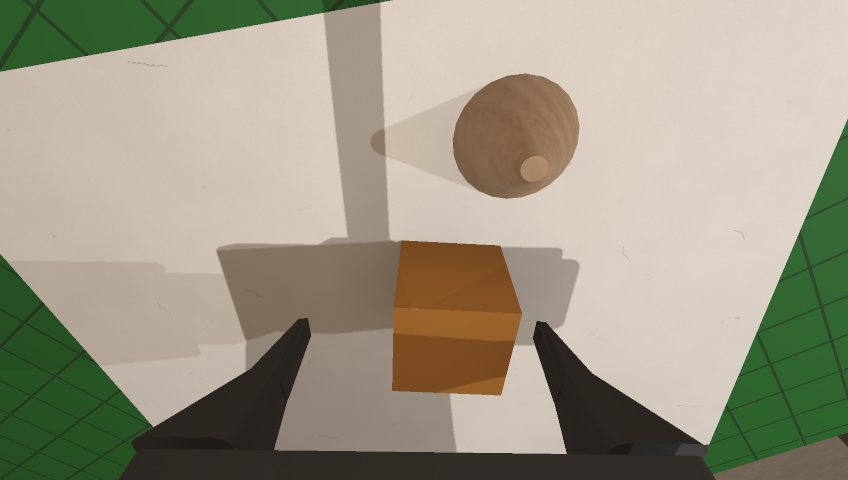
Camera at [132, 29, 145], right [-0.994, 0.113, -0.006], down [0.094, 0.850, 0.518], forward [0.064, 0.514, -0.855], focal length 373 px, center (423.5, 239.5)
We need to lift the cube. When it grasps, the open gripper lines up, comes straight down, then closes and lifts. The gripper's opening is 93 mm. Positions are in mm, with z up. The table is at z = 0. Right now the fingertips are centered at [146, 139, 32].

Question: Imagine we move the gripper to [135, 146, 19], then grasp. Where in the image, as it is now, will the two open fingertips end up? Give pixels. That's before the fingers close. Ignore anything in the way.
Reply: [346, 313] and [552, 316]

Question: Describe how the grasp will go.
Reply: It's held firmly, and lifts cleanly.

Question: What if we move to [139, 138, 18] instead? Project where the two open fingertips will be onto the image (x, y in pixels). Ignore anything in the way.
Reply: [333, 299] and [543, 302]

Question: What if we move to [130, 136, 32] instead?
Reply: [346, 317] and [575, 320]

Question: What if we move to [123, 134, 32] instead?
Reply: [362, 311] and [593, 314]

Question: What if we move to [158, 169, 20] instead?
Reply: [308, 355] and [501, 358]

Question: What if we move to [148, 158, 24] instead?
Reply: [321, 344] and [524, 347]
